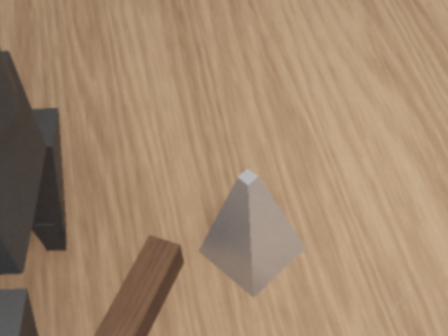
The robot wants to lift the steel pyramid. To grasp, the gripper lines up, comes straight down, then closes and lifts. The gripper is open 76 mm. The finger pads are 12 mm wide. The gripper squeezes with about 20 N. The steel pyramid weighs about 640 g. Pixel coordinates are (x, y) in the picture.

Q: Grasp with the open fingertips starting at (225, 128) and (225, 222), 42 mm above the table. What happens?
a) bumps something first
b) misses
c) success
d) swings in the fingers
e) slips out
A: a
